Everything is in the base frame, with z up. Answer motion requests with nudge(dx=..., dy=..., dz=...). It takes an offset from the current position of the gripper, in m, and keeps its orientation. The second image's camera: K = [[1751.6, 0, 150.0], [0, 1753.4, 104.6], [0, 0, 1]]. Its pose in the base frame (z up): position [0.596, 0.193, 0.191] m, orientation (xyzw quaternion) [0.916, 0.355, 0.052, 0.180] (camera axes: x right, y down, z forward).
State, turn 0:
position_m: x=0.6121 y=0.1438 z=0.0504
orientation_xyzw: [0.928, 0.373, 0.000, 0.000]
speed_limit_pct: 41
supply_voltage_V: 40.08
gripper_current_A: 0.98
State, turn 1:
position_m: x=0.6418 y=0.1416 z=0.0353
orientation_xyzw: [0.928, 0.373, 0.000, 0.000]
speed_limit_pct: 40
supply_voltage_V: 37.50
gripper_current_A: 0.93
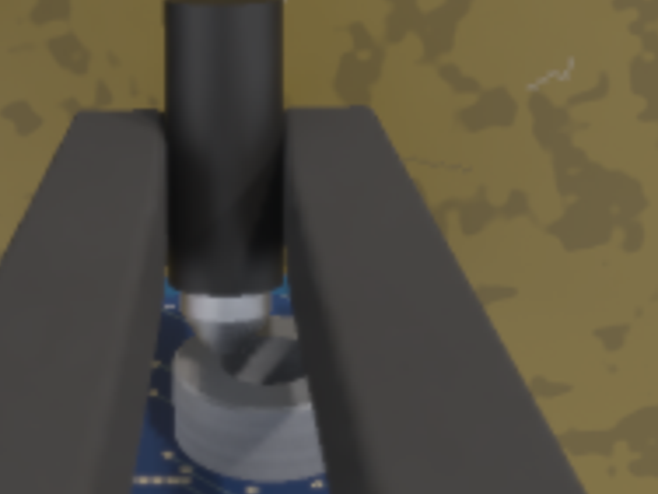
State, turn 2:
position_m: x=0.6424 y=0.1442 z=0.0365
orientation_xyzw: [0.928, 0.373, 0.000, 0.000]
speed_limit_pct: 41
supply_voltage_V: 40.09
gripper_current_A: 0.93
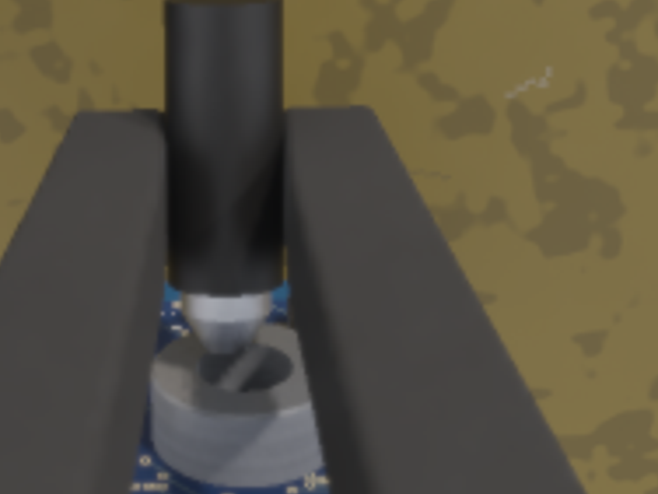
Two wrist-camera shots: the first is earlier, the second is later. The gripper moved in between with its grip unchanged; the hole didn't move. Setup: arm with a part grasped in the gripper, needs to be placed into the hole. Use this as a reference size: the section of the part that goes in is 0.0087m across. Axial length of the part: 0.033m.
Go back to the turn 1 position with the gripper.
nudge(dx=-0.0006, dy=-0.0026, dz=-0.0012)
